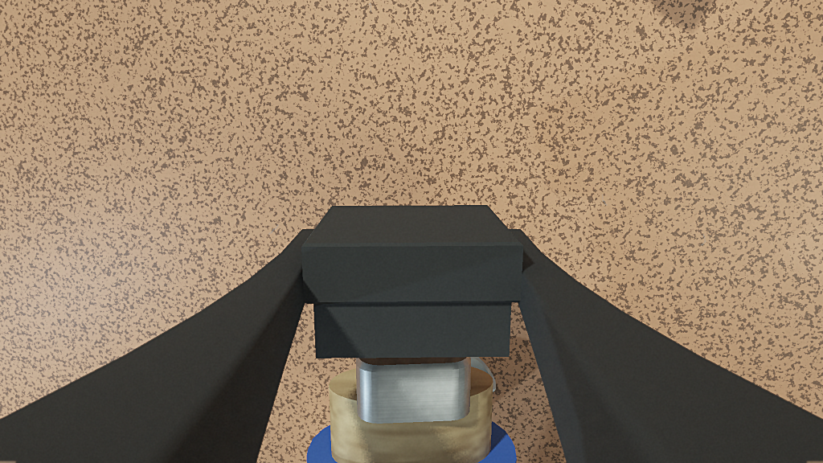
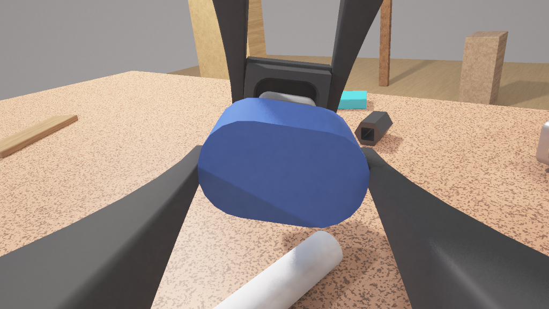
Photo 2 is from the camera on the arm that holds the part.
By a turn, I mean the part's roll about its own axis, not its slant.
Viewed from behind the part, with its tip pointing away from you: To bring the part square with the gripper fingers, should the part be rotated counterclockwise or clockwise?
Counterclockwise
